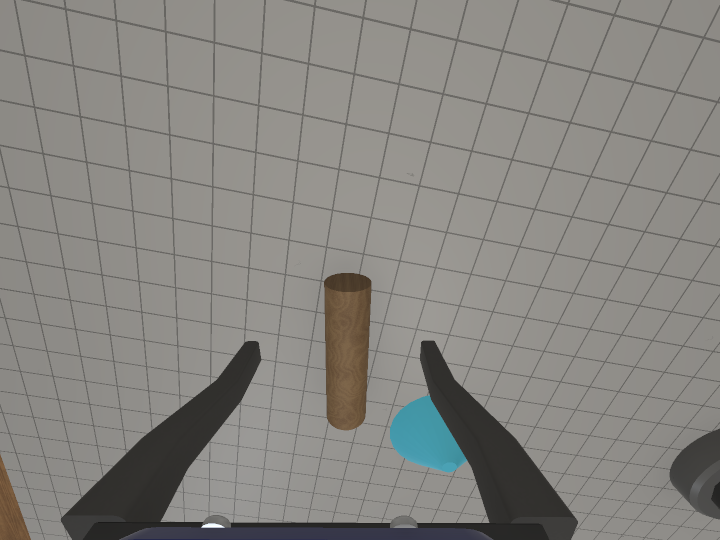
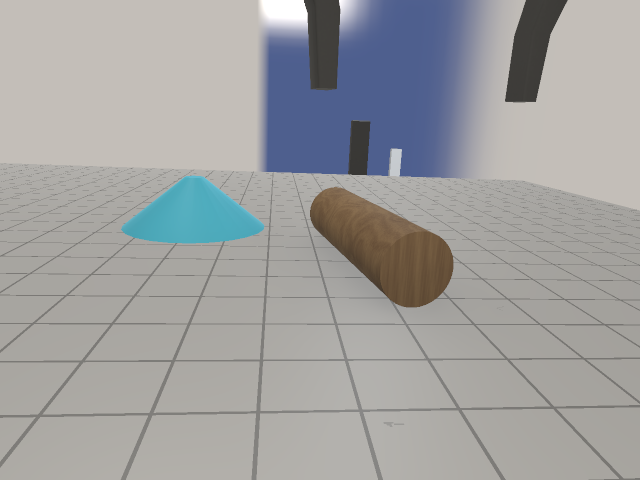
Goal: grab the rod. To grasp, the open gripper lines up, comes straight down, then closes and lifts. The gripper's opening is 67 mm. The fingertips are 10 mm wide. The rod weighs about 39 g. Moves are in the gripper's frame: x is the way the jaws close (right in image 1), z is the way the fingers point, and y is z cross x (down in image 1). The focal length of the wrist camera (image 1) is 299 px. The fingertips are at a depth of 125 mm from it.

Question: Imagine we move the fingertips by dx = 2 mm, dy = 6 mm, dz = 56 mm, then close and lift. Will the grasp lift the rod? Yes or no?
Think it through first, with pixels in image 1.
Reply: Open fingertips: (294, 302) and (406, 301)
Their height above the table: 17 mm
Way in: clear.
The fingers overlap it by 11 mm from their tips.
Width at the pads: 27 mm
Once gripped, the pads press on it about 15° from head-on.
Weight: about 39 g
Center of mass: (347, 354), 40 mm horizontally from the middle of where it's gripped
The pads can hold that.
Answer: Yes

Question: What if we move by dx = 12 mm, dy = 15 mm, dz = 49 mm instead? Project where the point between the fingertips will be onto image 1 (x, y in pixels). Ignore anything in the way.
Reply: (366, 320)

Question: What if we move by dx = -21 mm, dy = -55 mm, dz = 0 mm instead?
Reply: (275, 221)

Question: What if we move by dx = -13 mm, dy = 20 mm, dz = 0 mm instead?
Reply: (312, 388)

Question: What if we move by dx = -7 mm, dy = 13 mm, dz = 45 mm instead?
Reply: (333, 321)

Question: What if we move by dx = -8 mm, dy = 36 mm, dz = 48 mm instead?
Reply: (334, 351)

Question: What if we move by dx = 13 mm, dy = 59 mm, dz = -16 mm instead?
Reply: (372, 484)

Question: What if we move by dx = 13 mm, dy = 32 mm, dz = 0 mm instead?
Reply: (370, 409)
